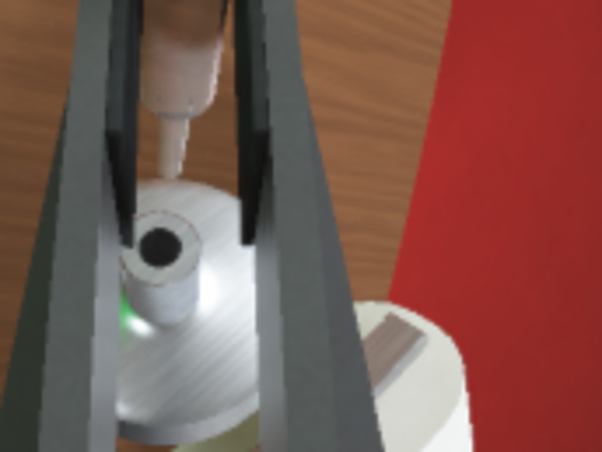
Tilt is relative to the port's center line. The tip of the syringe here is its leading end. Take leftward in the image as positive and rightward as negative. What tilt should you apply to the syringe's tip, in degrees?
-3.4°

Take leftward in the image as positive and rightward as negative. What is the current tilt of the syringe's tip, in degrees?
3.4°

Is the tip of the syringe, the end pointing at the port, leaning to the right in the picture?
No

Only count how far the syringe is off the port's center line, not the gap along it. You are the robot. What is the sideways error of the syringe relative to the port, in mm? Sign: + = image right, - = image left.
+2 mm

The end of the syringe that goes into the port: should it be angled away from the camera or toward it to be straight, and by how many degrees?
Toward the camera, 1.6°

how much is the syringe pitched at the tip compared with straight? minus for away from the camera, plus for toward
-1.6°

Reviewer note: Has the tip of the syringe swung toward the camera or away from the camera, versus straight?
The tip has swung 1.6° away from the camera.
